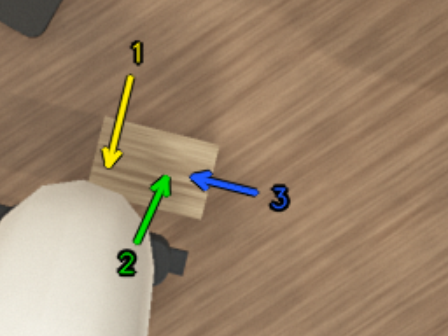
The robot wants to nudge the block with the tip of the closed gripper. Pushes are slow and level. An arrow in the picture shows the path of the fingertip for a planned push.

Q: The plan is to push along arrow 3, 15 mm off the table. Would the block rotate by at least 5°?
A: No
